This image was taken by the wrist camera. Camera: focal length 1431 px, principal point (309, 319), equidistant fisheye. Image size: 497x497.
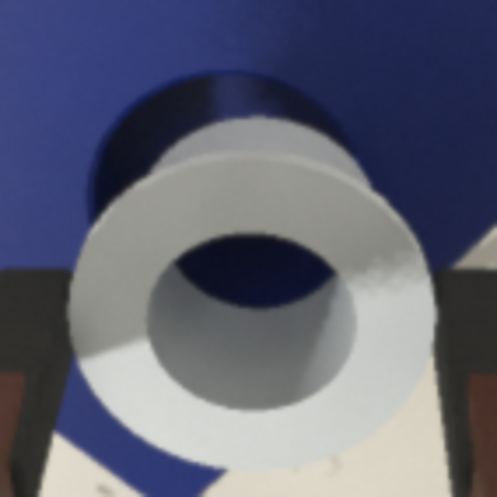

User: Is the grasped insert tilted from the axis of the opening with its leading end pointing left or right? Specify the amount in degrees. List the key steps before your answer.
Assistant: Leading end at (257, 229)
10 mm back along its center line: (254, 274)
If it were straight, that would be at (257, 269)
The difference has a component of 2.4 px left
At about 9.56 px/mm, that's 2.4 / 9.56 = 0.3 mm
Its tail end leans asin(0.3 / 10) = 2° that way, so its leading end points right
Answer: right, 2°
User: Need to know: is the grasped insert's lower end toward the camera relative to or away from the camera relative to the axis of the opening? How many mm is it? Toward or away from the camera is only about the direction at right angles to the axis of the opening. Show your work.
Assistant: Leading end at (257, 229), opening at (226, 203)
Gap along the axis ≈ 2.8 mm
Pushed straight in, it lands at (257, 218)
Its miss has a component of 14.0 px away from the camera
Scale that way ≈ 8.13 px/mm
Offset = 14.0 / 8.13 = 1.7 mm
Answer: away, 1.7 mm
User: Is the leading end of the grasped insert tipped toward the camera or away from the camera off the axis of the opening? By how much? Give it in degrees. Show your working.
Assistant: If it were straight, the grasped insert would be seen about 25° from end-on
It's seen about 28° from end-on
Its tail end leans 28 - 25 = 3° away from the camera, so its leading end points toward the camera
Answer: toward, 3°
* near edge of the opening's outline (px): (230, 77)
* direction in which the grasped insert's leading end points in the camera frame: [0.00, -0.53, 0.85]
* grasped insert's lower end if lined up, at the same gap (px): (225, 213)
